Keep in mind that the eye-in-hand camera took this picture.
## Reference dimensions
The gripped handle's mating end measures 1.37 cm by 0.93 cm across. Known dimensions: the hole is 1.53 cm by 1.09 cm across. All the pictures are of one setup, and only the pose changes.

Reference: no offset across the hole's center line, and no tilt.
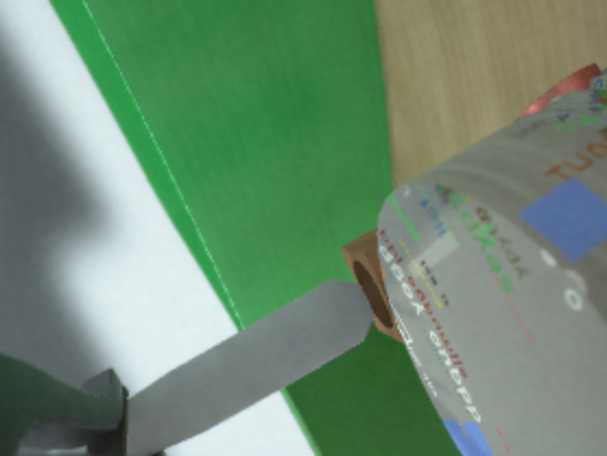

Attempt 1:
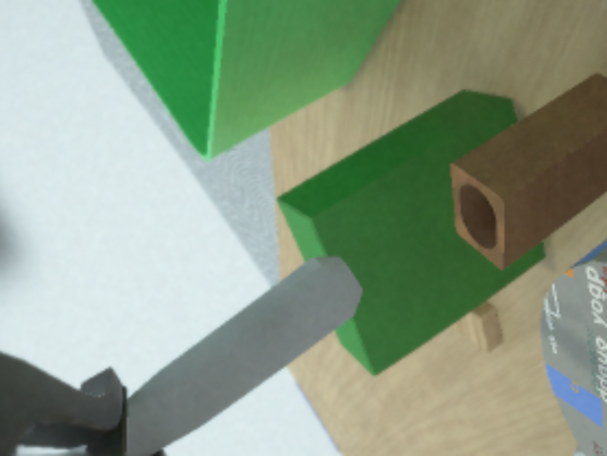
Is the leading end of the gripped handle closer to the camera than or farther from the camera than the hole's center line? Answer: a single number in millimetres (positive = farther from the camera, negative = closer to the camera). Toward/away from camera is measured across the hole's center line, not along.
0.3

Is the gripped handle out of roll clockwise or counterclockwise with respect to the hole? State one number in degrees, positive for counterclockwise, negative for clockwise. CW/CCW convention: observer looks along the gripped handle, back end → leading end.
26

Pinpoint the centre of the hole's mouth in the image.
(478, 217)

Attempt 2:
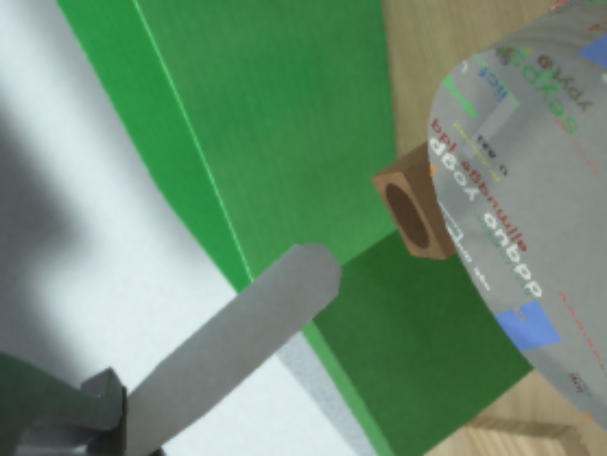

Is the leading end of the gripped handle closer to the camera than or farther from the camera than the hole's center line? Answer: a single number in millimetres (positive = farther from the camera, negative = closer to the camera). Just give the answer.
5.7

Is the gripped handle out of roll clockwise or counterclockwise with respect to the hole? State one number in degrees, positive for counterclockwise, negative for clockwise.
-1

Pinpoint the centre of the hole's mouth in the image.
(407, 216)

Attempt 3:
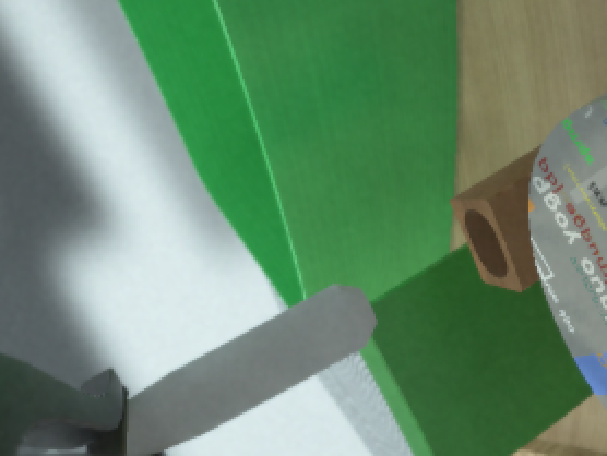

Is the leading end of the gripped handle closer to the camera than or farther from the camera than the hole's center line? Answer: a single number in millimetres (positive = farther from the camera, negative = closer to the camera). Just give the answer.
3.8

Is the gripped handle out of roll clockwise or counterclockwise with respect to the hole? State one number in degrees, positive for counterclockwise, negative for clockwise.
0

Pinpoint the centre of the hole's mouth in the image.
(485, 244)

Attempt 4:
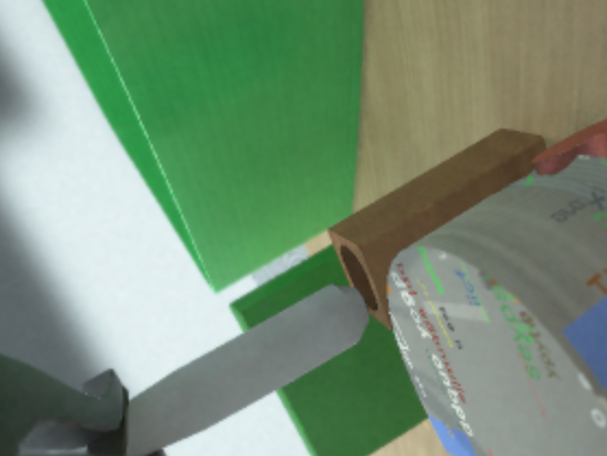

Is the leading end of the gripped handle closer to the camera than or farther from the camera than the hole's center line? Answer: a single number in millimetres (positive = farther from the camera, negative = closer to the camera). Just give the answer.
3.9

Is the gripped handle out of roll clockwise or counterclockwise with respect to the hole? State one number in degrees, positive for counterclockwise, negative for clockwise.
-1

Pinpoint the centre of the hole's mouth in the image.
(358, 278)

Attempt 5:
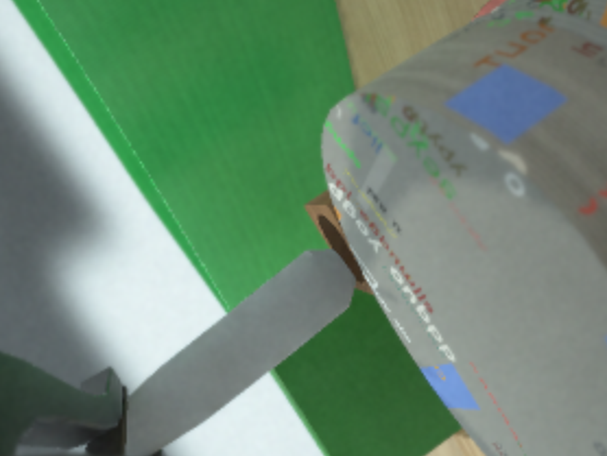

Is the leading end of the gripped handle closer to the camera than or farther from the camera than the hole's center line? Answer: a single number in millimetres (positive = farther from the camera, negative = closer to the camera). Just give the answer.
3.3

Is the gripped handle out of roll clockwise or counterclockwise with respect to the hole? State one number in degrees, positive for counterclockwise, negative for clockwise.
2

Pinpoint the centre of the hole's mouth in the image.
(341, 249)

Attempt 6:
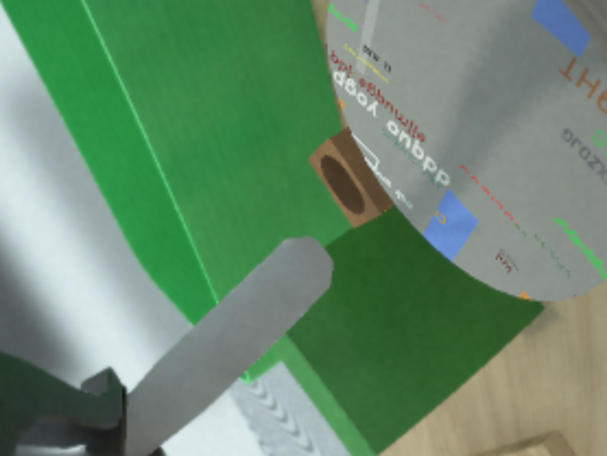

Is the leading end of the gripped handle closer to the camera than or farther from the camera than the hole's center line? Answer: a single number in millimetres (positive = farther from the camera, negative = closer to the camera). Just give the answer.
-3.7

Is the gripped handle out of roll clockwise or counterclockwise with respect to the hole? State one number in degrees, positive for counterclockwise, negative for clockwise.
-12

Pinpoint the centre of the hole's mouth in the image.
(342, 185)

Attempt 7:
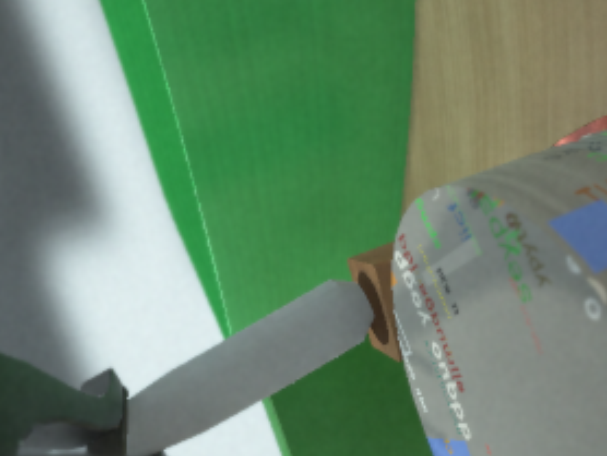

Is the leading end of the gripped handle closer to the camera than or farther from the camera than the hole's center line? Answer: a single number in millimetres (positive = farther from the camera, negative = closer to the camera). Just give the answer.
-0.9

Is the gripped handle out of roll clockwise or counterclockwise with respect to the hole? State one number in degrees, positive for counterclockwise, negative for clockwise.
0

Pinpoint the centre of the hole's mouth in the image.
(373, 308)
